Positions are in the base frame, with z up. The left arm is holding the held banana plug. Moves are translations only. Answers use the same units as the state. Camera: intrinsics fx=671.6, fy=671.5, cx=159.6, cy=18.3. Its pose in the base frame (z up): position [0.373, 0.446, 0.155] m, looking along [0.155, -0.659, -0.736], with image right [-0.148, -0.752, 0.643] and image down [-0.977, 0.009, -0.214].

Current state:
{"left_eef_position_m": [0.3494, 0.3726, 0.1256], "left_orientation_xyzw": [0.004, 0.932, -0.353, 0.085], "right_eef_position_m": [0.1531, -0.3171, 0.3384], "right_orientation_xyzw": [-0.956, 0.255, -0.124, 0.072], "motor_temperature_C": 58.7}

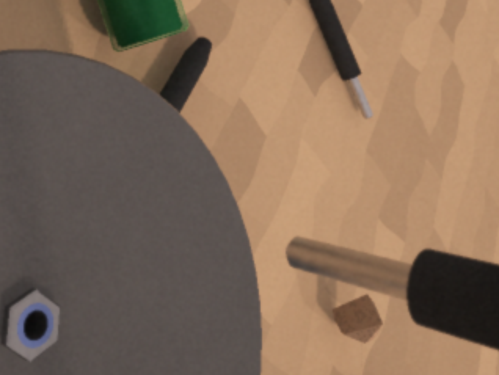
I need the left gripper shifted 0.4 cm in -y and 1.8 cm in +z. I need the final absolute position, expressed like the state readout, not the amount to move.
[0.3494, 0.3686, 0.1436]
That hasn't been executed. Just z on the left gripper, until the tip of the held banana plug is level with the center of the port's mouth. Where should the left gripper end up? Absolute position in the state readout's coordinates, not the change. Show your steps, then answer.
Now at [0.3494, 0.3726, 0.1256]
Move by [0.0000, 0.0000, -0.0446]
x: 0.3494 + 0.0000 = 0.3494
y: 0.3726 + 0.0000 = 0.3726
z: 0.1256 - 0.0446 = 0.0810
Answer: [0.3494, 0.3726, 0.0810]
